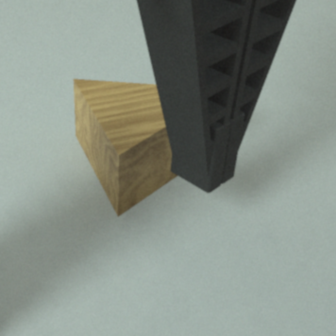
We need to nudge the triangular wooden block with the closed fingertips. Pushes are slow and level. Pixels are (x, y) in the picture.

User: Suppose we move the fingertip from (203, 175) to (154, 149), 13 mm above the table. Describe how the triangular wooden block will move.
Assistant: It slides along with almost no turn.
